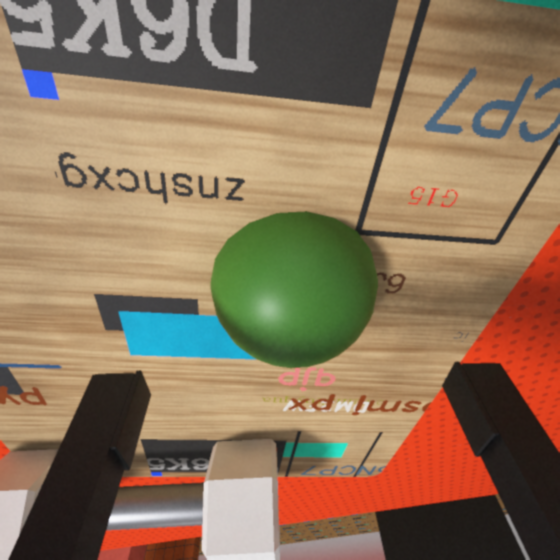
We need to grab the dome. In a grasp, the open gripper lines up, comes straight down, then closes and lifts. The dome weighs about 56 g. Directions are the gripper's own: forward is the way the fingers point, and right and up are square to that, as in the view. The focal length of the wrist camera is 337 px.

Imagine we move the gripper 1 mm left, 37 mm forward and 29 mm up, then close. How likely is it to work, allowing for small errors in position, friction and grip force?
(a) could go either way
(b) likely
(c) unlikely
c

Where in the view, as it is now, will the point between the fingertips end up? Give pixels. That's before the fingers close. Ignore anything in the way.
(292, 240)

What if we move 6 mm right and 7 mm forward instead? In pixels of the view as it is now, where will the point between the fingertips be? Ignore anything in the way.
(314, 360)

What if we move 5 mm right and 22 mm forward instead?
(308, 327)

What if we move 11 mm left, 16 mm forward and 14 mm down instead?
(265, 365)

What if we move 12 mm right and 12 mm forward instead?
(331, 347)
